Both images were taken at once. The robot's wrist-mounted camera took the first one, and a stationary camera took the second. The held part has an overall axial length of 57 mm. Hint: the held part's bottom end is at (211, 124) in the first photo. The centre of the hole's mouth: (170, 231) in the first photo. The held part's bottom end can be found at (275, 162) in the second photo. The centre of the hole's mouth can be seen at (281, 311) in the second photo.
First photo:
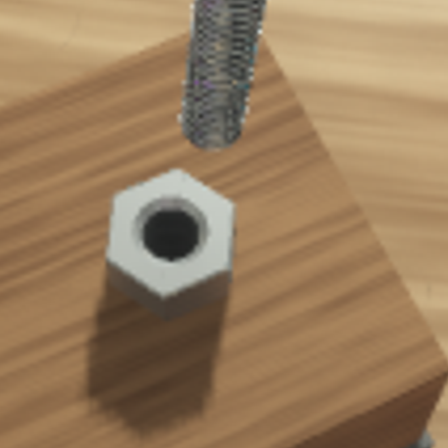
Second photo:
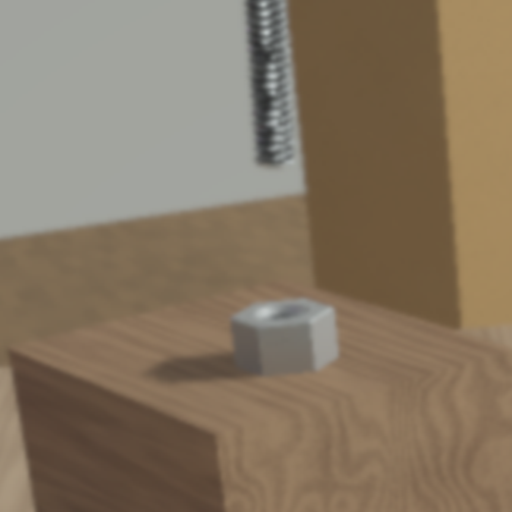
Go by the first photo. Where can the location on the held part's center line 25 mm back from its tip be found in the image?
(228, 10)
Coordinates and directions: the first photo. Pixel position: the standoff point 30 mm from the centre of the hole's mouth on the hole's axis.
(158, 134)
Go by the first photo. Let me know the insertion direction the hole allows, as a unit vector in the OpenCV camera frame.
[-0.04, 0.59, 0.81]
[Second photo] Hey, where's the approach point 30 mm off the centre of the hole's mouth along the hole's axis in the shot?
(264, 158)
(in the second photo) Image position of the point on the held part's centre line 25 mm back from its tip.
(266, 26)
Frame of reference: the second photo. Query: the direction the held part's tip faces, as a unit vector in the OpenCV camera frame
[0.01, 0.87, 0.50]
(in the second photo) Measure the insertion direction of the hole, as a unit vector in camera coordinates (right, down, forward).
[0.06, 0.90, 0.42]
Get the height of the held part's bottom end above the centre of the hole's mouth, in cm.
3.0 cm
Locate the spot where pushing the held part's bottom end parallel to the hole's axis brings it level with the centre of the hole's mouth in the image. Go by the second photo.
(292, 319)
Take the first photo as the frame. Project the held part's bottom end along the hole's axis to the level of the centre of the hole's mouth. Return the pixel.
(216, 223)
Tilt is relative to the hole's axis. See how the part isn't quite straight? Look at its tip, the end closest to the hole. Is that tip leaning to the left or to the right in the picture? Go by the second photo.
Left
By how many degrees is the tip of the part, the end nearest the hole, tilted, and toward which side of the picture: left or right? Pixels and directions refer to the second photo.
2° to the left
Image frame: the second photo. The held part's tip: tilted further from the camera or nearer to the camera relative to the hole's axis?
further
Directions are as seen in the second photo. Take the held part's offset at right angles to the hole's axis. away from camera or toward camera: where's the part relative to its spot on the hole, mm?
toward camera, 6 mm
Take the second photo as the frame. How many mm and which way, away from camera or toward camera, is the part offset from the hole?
6 mm toward the camera.
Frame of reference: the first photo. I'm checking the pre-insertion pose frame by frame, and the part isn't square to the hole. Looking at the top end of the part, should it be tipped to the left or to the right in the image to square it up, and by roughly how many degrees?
To the left, about 5°
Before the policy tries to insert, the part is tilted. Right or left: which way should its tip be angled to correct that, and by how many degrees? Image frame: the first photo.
Right, 5 degrees
